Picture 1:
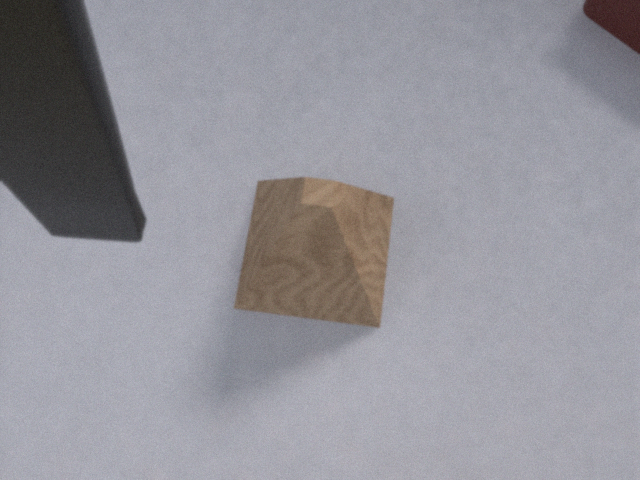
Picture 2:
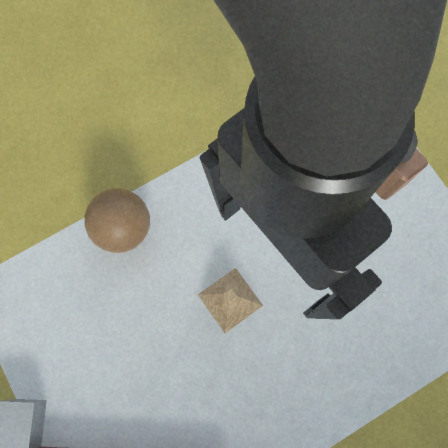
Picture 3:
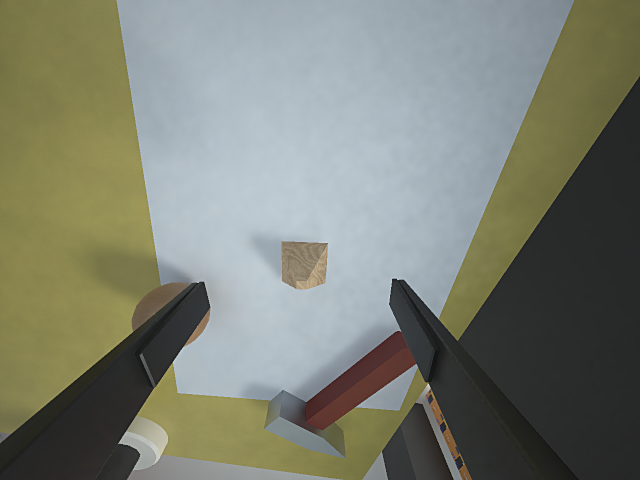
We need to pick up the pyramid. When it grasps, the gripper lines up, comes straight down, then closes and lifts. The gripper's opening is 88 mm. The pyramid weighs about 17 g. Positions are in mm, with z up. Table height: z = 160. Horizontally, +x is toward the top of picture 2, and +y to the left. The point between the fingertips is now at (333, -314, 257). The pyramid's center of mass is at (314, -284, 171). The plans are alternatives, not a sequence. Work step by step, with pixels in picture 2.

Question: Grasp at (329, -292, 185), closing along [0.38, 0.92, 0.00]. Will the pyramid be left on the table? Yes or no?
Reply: Open fingertips: (192, 260) and (286, 298)
Their height above the table: 25 mm
Way in: clear.
The fingers overlap it by 6 mm from their tips.
They meet a corner or a slope.
That's too steep for friction to hold.
Answer: Yes

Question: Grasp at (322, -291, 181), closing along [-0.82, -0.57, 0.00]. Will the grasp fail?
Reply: Open fingertips: (209, 247) and (267, 330)
Their height above the table: 21 mm
Way in: clear.
The fingers overlap it by 17 mm from their tips.
Width at the pads: 22 mm
Once gripped, the pads press on it about 25° from head-on.
Weight: about 17 g
Center of mass: (230, 298), 7 mm horizontally from the middle of where it's gripped
The pads can hold that.
Answer: No.

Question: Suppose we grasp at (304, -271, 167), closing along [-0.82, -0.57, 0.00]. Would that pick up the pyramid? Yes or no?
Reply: Open fingertips: (188, 270) and (243, 352)
Their height above the table: 7 mm
Way in: clear.
The fingers overlap it by 20 mm from their tips.
Width at the pads: 35 mm
Once gripped, the pads press on it about 25° from head-on.
Weight: about 17 g
Center of mass: (230, 298), 14 mm horizontally from the middle of where it's gripped
The pads can hold that.
Answer: Yes

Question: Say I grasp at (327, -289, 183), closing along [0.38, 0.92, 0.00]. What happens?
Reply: Open fingertips: (189, 263) and (283, 302)
Their height above the table: 23 mm
Way in: clear.
The fingers overlap it by 14 mm from their tips.
They meet a corner or a slope.
That's too steep for friction to hold.
Answer: It slips out of the fingers as they lift.

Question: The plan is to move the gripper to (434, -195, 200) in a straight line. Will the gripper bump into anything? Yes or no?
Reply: Path of the gripper's tip: (270, 259) to (129, 161)
Height above the table: 97 mm to 40 mm
Nothing is in the way.
Answer: No
